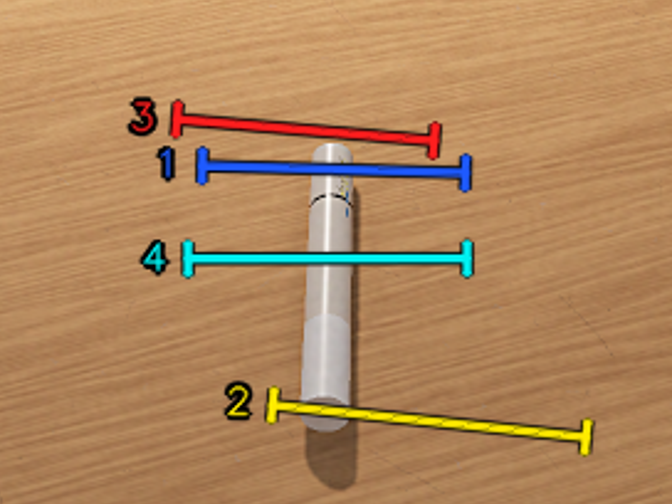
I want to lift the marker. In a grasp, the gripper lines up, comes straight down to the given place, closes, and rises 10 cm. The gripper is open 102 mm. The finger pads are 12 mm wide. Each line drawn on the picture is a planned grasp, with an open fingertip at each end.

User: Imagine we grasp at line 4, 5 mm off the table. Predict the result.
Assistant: It's held firmly, and lifts cleanly.
